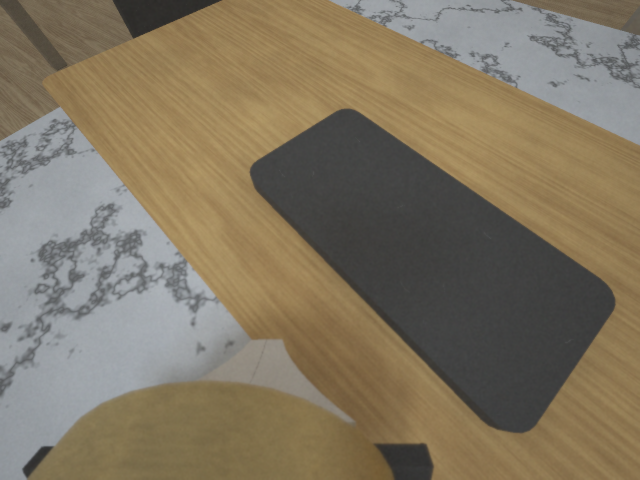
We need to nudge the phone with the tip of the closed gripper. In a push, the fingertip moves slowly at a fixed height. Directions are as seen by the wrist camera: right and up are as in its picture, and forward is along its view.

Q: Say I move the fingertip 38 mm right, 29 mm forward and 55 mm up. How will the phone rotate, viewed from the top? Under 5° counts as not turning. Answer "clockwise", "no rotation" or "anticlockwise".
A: clockwise

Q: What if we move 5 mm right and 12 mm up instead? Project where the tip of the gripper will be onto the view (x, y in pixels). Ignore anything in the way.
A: [280, 317]

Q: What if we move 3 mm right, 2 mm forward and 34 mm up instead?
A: [276, 261]
